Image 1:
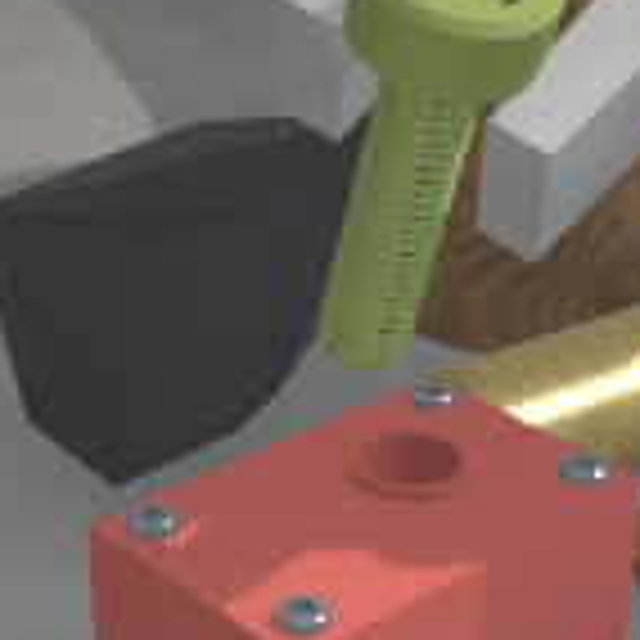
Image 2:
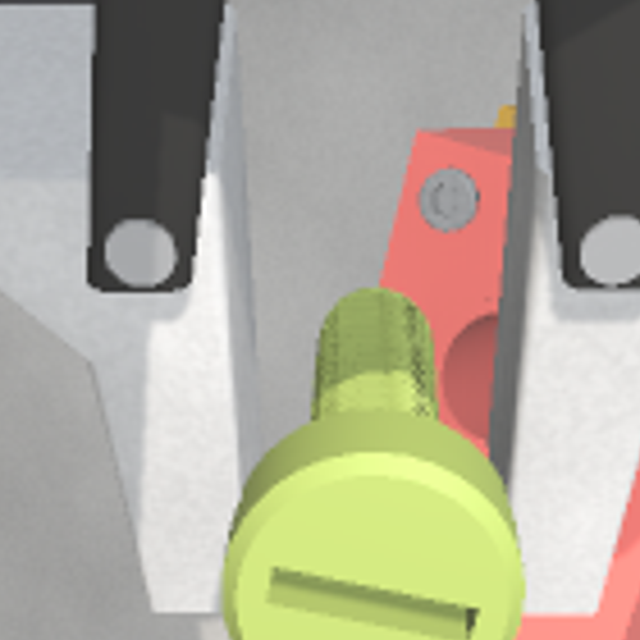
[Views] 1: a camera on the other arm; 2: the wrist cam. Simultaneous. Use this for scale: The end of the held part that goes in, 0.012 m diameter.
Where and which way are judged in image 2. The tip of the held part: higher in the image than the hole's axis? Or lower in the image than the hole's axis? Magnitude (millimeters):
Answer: Higher, 8.4 mm
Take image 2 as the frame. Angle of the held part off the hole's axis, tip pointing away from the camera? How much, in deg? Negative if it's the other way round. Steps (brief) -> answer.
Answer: Tip at [375, 344]
50 mm back along its center line: [372, 555]
If it were straight, that would be at [166, 420]
The difference has a component of 119.5 px towards the camera
At about 11.68 px/mm, that's 119.5 / 11.68 = 10.2 mm
Its tail end leans asin(10.2 / 50) = 12° that way, so its tip points away from the camera
Answer: 12
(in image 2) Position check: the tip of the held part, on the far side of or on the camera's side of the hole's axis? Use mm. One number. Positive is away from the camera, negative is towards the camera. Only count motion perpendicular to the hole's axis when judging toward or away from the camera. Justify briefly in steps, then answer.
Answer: Image 2: tip at [375, 344], hole at [502, 378]
Image 1: tip at [362, 338], hole at [409, 458]
Let g be the gap along the axis, d the offset away from image 2's camera, and s the offset downward in image 2
s ≈ -8.4 mm
In image 2 it looks 10.1 mm out along the axis: 0.28 g + 0.96 d + 0.08 s = 10.1
In image 1 it looks 15.2 mm out along the axis: 0.87 g + 0.04 d - 0.49 s = 15.2
Solving: g = 12.4 mm, d = 7.6 mm
Answer: 7.6
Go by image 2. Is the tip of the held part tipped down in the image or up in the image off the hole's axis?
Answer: Up
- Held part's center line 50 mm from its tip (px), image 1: [447, 27]
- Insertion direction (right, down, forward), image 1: [-0.02, 0.88, 0.48]
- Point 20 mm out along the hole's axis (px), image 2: [449, 406]
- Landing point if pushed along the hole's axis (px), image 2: [412, 330]
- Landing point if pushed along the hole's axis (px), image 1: [359, 422]
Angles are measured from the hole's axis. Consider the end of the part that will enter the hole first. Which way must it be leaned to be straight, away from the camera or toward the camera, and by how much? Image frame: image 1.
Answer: Toward the camera, 20°
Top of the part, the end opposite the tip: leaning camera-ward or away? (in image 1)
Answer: Camera-ward
